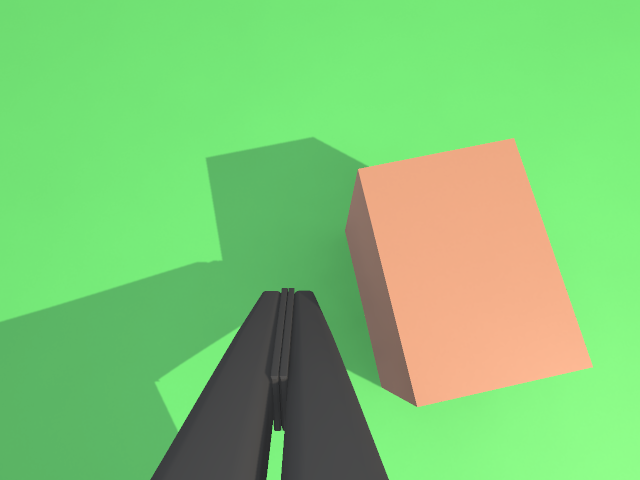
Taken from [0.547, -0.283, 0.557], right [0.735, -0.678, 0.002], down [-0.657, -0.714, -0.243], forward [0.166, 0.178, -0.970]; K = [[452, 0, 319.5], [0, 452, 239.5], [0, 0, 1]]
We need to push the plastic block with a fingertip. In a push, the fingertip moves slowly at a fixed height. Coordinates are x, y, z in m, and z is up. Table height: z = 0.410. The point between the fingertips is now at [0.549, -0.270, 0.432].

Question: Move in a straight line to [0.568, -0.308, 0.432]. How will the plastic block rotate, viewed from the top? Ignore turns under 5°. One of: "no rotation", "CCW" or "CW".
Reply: CCW

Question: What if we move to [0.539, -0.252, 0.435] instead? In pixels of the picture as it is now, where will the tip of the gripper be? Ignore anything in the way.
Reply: [216, 287]

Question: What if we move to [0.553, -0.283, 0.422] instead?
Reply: [331, 338]

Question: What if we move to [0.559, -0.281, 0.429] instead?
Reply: [342, 318]

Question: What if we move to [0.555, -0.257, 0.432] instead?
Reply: [276, 261]
